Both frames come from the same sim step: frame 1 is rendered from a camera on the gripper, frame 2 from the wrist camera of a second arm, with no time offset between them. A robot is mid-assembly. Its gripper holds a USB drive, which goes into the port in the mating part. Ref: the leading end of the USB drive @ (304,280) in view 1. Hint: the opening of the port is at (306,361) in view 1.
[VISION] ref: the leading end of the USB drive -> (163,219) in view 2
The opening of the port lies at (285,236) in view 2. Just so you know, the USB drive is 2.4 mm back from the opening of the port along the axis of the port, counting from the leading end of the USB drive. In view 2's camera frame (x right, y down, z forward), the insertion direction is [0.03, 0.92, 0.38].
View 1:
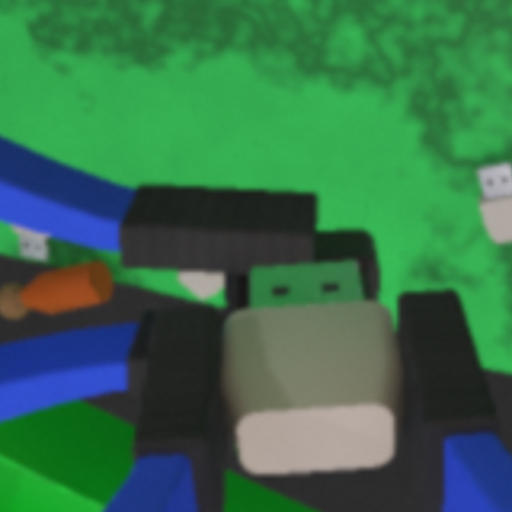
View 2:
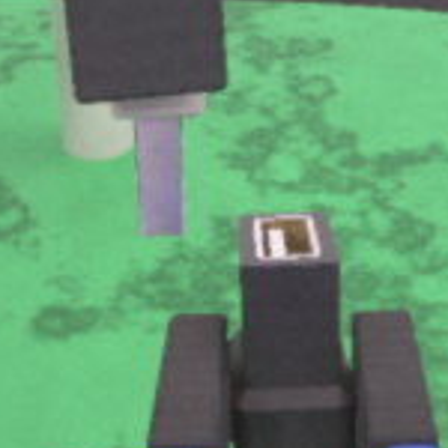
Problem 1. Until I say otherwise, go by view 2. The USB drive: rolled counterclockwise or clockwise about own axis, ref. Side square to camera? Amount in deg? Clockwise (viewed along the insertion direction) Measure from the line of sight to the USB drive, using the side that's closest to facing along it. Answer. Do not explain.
1 degree clockwise
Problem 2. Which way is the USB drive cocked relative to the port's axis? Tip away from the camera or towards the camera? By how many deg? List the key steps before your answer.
If it were straight, the USB drive would be seen about 73° from end-on
It's seen about 73° from end-on
Its back end leans 73 - 73 = 0°
Final answer: 0 degrees
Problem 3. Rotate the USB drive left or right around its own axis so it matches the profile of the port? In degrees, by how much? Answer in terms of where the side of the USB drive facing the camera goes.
3 degrees left
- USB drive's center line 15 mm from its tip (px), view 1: (310,355)
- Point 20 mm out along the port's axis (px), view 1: (312,464)
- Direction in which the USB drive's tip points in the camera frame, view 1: [-0.03, -0.51, 0.86]
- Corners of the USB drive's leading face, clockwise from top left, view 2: (142,204), (184,202), (185,236), (139,237)
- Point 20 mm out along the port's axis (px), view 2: (280,42)
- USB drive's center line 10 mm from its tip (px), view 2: (159,123)
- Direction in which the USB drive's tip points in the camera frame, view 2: [0.00, 0.93, 0.38]
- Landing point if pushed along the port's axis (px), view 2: (164,242)
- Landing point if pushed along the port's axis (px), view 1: (304,270)
